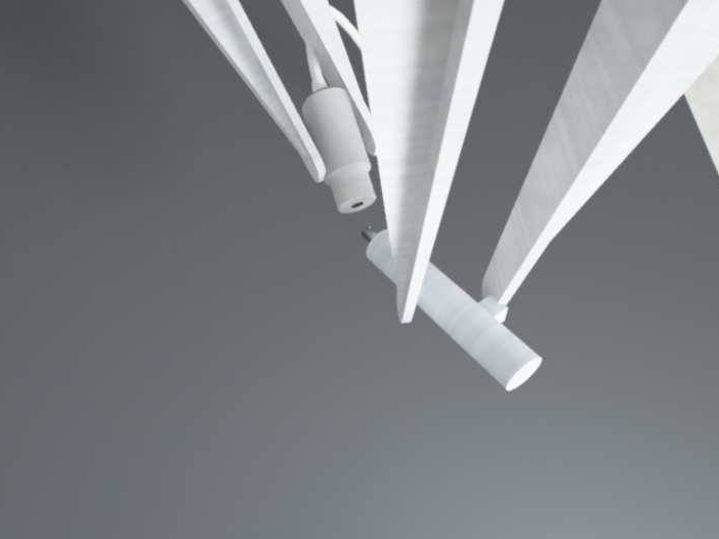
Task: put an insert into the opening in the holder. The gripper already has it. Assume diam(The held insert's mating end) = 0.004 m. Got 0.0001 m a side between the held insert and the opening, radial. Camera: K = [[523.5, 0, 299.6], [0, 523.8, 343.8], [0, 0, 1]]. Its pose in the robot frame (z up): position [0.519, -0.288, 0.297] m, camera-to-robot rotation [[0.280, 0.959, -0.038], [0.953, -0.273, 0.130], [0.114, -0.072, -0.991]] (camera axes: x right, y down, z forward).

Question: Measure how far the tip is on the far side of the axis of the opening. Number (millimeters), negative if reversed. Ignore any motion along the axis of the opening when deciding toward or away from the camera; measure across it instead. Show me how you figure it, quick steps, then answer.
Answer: Tip at (366, 231), opening at (357, 204)
Gap along the axis ≈ 9.3 mm
Pushed straight in, it lands at (357, 204)
Its miss has a component of 0.0 px to the near side
Scale that way ≈ 0.97 px/mm
Offset = 0.0 / 0.97 = 0.0 mm
Answer: 0.0

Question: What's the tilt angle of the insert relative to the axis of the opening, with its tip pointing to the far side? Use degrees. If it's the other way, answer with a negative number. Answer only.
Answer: +24

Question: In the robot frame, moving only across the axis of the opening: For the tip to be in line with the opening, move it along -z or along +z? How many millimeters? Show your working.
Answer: Move right ≈ 0.0 mm, along [-0.02, 0.95, 0.31]
Move to the far side ≈ 0.0 mm, along [0.06, 0.31, -0.95]
z: 0.0 × 0.31 + 0.0 × -0.95 = 0.0 mm
Answer: 0.0 mm

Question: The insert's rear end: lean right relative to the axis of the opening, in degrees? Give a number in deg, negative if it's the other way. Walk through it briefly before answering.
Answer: Tip at (366, 231)
50 mm back along its center line: (475, 330)
If it were straight, that would be at (413, 378)
The difference has a component of 69.5 px right
At about 3.48 px/mm, that's 69.5 / 3.48 = 20.0 mm
Its rear end leans asin(20.0 / 50) = 24° that way, so its tip points left
Answer: +24

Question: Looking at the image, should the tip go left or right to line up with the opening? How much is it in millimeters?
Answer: 0.0 mm

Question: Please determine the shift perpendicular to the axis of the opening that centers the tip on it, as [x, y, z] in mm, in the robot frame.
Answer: [0.0, 0.0, -0.1]

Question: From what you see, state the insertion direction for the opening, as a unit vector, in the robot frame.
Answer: [-1.00, 0.00, -0.06]

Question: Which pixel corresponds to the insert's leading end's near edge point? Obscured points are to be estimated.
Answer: (364, 228)

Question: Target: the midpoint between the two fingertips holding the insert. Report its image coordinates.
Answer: (444, 306)

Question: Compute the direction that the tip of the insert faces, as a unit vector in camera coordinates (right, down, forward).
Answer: [-0.54, -0.66, 0.53]

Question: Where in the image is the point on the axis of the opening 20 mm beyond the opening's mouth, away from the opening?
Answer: (375, 262)
